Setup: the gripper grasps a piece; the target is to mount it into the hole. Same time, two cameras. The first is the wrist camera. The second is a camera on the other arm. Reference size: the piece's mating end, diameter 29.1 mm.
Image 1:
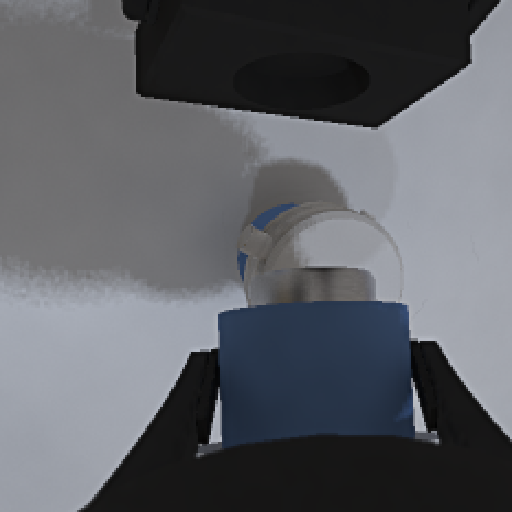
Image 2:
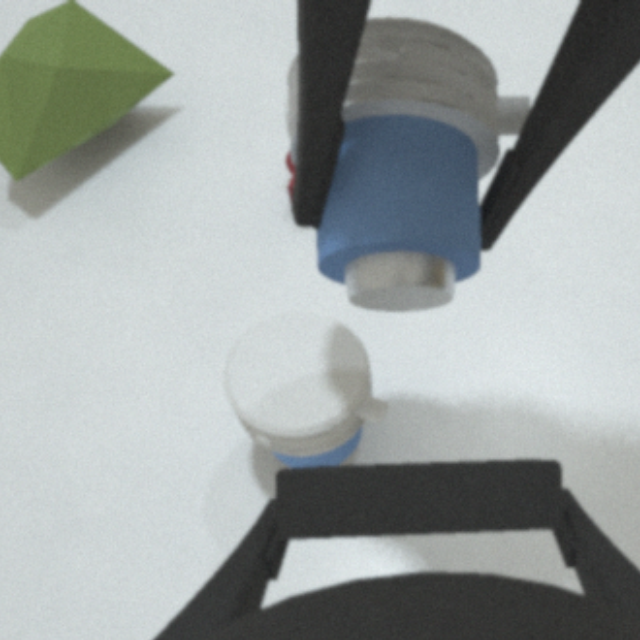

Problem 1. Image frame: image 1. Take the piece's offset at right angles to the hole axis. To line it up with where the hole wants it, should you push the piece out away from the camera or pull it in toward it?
Pull in
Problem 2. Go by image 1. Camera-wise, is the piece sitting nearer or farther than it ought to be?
farther
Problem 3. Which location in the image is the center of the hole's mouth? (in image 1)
(301,83)
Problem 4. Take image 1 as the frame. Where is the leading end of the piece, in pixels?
(311,276)
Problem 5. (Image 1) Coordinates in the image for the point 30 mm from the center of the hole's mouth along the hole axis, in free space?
(307,212)
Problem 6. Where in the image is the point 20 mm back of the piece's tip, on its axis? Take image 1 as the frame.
(315,363)
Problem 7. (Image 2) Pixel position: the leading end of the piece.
(401,300)
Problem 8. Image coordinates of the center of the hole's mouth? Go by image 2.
(417,463)
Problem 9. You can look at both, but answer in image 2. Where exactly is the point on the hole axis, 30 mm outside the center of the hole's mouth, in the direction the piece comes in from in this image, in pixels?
(413,347)
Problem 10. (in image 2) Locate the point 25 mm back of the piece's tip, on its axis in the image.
(397,205)
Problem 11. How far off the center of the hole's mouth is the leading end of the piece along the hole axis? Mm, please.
43.6 mm
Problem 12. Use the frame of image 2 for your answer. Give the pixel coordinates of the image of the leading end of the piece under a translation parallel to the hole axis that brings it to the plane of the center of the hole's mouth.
(406,463)
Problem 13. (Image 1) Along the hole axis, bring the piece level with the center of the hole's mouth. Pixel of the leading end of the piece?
(303,94)
